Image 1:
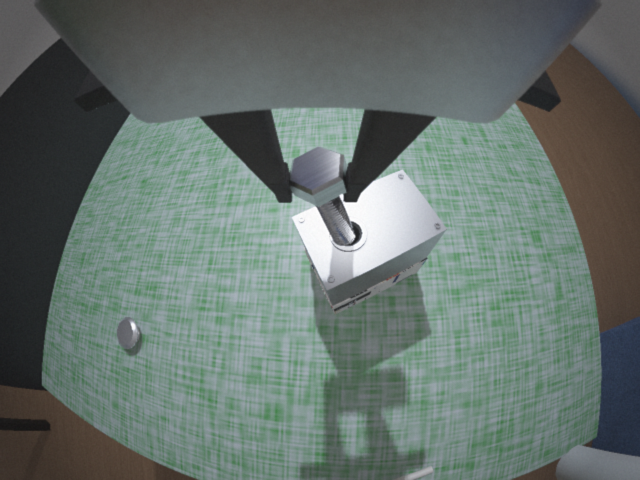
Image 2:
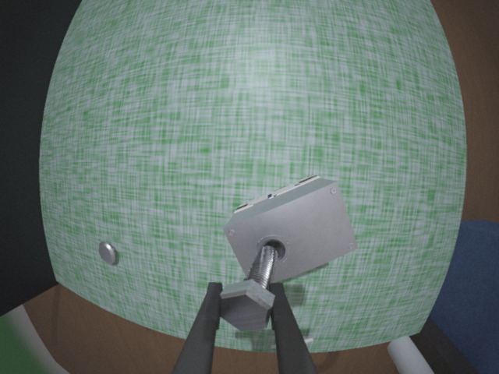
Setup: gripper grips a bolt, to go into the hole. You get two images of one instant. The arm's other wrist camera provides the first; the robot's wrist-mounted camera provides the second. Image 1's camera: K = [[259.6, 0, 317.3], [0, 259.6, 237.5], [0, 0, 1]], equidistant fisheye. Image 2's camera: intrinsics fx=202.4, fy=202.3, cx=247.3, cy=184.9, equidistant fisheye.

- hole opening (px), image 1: (348, 233)
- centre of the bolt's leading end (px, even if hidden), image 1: (343, 236)
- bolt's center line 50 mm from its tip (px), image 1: (326, 195)
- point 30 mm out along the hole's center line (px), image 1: (347, 210)
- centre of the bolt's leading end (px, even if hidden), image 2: (268, 254)
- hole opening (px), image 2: (272, 251)
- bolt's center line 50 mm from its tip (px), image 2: (254, 288)
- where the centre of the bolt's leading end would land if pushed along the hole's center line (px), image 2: (268, 253)
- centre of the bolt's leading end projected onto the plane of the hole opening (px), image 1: (343, 236)
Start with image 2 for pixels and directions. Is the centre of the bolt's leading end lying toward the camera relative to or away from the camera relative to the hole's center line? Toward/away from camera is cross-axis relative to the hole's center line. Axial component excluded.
away
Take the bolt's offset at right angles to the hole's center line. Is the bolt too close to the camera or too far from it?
Too far
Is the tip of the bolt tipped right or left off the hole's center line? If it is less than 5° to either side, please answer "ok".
right
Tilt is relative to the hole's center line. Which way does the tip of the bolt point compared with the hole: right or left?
Right
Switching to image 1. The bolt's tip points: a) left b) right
b
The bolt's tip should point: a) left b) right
a
